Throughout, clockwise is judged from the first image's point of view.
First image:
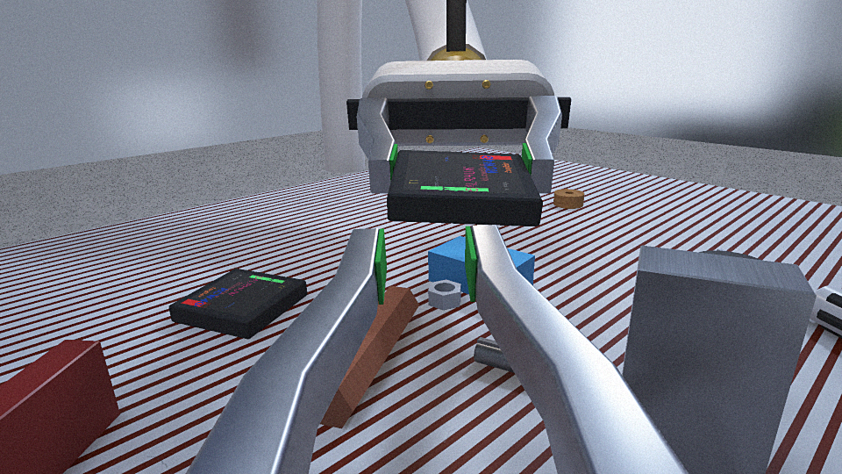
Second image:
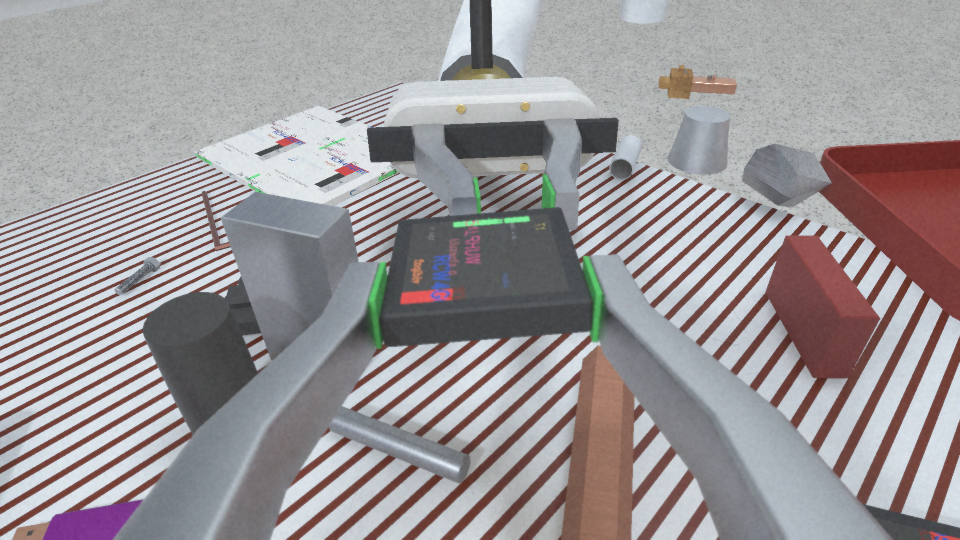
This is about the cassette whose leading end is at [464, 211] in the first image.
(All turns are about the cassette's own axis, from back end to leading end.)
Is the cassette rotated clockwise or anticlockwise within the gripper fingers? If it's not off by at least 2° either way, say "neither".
Clockwise
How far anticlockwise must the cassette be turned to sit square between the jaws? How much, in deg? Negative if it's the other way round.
3
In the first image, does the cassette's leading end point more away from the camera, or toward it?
Toward
